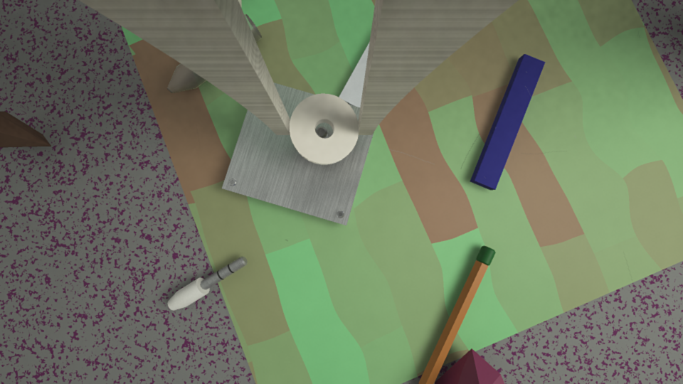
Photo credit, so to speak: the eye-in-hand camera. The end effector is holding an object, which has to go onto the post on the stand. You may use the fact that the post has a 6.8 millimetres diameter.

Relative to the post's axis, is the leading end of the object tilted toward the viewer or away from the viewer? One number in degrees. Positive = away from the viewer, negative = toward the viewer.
7
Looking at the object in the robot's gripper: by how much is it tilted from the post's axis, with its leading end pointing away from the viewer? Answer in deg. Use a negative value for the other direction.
7
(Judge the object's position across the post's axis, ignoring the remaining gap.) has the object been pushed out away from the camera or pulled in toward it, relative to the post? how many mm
pulled in toward the camera, 1 mm
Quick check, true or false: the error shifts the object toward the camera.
True
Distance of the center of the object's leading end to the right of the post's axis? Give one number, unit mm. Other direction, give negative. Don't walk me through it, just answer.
2
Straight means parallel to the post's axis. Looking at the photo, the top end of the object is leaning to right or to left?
right
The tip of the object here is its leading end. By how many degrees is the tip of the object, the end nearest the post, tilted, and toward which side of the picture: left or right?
4° to the left
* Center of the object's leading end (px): [324, 131]
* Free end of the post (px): [321, 131]
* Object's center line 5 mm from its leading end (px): [324, 130]
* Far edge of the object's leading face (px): [316, 99]
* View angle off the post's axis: 18°
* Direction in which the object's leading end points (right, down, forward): [-0.11, -0.04, 0.99]
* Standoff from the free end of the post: 3 mm
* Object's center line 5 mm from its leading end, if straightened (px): [323, 129]
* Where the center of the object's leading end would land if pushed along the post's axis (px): [324, 133]
